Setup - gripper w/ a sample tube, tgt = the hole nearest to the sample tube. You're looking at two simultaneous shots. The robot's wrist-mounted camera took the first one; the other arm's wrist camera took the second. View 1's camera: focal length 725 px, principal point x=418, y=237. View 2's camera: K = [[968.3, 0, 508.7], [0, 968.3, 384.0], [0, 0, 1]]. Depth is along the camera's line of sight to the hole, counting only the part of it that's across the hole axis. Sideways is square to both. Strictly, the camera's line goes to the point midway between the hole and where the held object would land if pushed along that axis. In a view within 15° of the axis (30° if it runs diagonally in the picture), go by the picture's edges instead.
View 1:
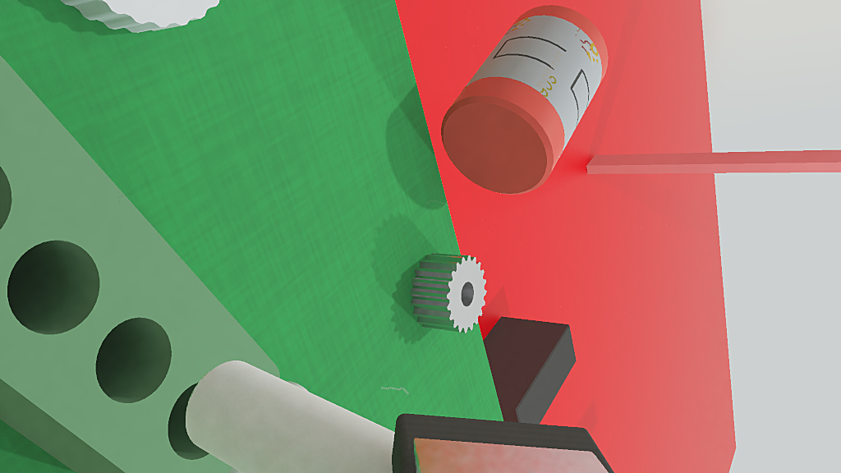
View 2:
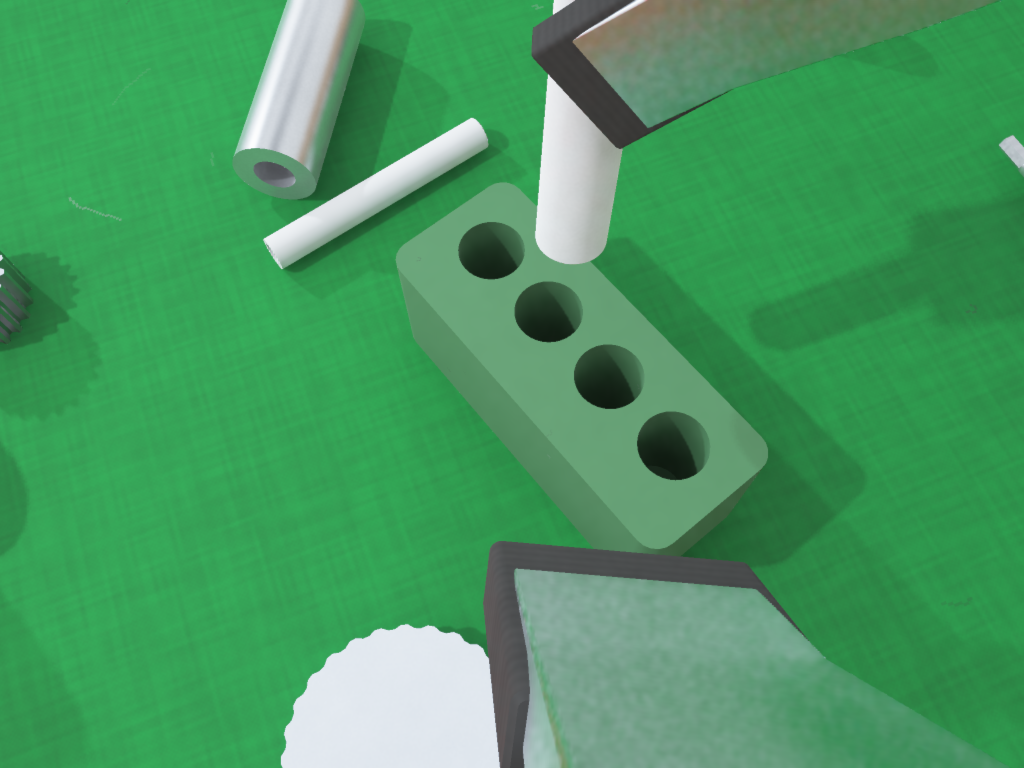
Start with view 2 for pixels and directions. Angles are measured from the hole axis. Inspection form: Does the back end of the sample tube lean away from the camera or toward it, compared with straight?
The back end leans 10° away from the camera.

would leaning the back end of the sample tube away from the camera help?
no

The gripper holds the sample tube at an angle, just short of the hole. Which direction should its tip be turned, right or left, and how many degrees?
Right, 2 degrees

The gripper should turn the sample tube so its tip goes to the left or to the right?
So the tip goes to the right.

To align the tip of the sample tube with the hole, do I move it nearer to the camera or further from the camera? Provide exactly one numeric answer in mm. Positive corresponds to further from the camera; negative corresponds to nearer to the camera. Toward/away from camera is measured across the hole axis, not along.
-2

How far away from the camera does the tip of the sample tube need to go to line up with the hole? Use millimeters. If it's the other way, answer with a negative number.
-2
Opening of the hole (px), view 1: x=135, y=360
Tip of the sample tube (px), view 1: x=220, y=402
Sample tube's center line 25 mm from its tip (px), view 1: x=327, y=459
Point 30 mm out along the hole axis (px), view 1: x=239, y=384
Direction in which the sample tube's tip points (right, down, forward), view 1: [-0.80, -0.21, 0.57]
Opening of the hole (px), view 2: x=548, y=311
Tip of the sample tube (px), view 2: x=570, y=239
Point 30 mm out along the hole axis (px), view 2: x=552, y=247
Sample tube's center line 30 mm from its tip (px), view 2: x=583, y=135
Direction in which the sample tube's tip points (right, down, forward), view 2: [-0.03, 0.54, 0.84]
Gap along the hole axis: 30 mm
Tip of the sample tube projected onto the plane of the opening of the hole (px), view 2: x=565, y=303
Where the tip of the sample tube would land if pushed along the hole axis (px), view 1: x=117, y=376

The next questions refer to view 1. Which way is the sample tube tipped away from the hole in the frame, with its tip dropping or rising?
rising
